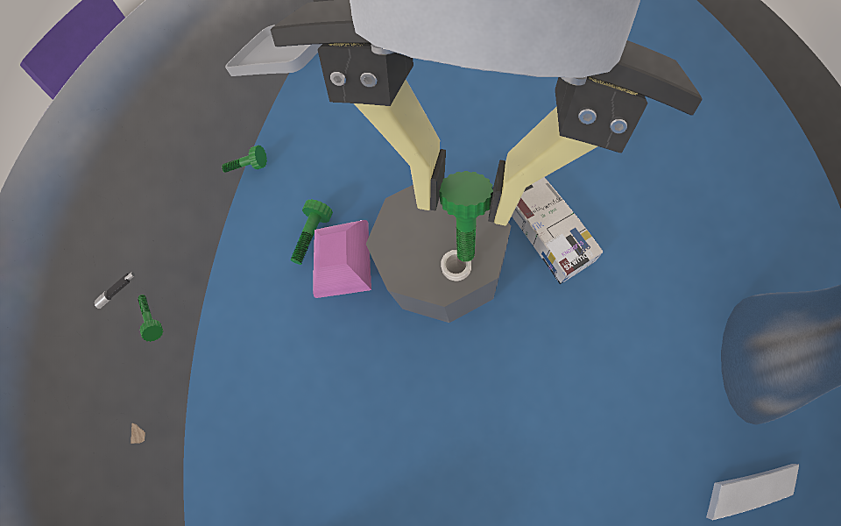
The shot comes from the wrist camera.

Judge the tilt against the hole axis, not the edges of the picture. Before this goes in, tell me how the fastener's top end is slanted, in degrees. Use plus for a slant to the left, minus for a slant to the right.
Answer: -3°

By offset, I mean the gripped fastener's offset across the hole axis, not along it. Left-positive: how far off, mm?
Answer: -4.6 mm

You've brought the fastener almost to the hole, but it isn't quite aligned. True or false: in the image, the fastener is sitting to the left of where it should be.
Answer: False

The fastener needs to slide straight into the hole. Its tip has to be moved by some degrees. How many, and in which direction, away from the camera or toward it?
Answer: 14 degrees, away from the camera.

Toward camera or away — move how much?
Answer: 3.0 mm toward the camera.

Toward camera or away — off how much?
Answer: 3.0 mm away from the camera.
